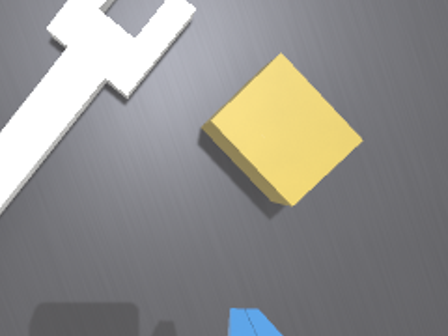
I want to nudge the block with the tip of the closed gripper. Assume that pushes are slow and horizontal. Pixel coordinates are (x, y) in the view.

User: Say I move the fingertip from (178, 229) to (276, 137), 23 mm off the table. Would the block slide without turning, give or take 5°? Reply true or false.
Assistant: true
